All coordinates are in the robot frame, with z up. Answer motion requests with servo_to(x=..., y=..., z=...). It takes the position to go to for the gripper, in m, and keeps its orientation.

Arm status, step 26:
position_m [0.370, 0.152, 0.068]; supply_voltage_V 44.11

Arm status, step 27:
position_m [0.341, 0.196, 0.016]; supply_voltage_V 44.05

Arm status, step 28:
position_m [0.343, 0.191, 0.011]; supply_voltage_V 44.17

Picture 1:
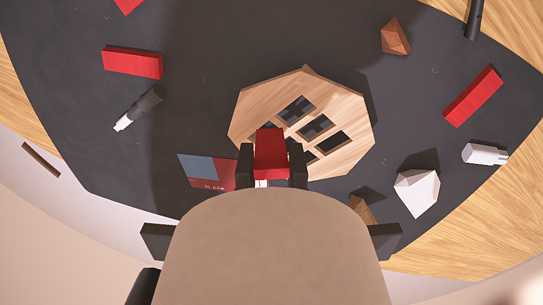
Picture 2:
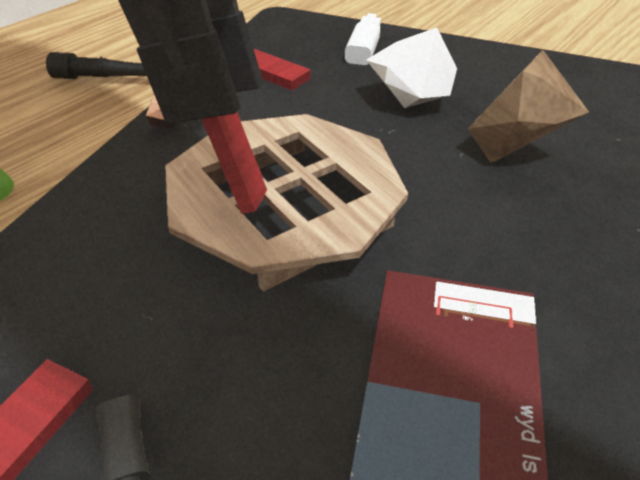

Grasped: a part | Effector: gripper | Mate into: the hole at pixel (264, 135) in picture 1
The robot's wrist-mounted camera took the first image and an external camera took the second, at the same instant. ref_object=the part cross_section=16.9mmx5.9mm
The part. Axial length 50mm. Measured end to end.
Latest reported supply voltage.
44.17 V
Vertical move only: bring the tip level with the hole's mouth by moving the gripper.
servo_to(x=0.343, y=0.191, z=0.008)
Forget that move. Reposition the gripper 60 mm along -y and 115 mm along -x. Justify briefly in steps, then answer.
Now at [0.343, 0.191, 0.011]
Move by [-0.115, -0.060, 0.000]
x: 0.343 - 0.115 = 0.228
y: 0.191 - 0.060 = 0.131
z: 0.011 + 0.000 = 0.011
=> servo_to(x=0.228, y=0.131, z=0.011)
